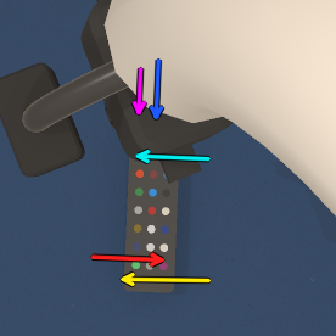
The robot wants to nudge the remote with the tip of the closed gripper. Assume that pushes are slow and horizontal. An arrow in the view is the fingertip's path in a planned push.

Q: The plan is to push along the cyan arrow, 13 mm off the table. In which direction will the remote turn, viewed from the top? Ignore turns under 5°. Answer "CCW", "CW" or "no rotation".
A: CCW
